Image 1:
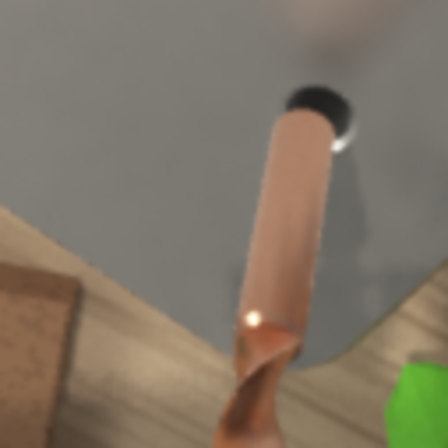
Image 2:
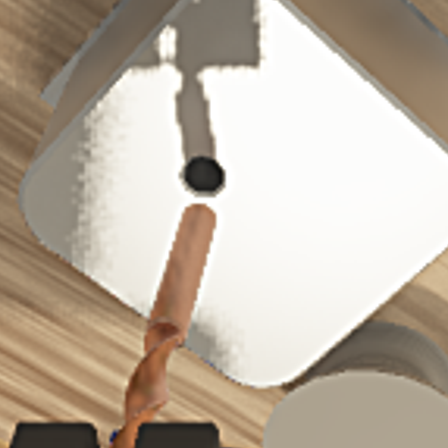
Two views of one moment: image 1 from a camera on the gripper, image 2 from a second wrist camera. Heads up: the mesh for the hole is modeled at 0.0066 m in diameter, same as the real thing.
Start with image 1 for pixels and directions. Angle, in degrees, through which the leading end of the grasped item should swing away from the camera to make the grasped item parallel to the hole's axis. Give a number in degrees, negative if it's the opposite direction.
-1
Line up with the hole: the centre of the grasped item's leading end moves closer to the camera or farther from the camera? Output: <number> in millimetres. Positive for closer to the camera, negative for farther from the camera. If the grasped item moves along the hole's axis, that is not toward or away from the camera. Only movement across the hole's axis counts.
-2.9
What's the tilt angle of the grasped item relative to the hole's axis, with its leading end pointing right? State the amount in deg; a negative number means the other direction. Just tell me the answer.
-2
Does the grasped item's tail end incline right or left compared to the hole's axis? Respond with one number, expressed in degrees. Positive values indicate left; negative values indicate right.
-2
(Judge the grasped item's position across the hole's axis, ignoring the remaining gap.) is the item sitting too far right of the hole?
no
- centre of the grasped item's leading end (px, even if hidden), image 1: (304,132)
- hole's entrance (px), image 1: (317,119)
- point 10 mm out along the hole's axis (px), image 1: (304,175)
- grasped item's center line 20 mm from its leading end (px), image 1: (283,254)
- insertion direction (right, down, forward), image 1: [0.00, -0.66, 0.75]
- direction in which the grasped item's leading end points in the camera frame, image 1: [-0.03, -0.65, 0.76]
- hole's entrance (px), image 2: (203,177)
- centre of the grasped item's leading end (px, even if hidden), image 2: (200,216)
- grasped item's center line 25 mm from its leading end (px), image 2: (174,304)
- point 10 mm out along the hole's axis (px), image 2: (196,207)
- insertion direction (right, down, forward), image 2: [0.00, -0.61, 0.79]
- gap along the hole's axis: 7.4 mm
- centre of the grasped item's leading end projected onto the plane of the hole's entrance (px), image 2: (205,194)
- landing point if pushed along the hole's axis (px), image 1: (314,92)
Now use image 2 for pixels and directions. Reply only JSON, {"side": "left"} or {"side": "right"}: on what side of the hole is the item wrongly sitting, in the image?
{"side": "right"}
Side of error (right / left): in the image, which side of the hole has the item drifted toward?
Right
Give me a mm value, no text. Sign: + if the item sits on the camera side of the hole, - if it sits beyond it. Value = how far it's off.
-2.9
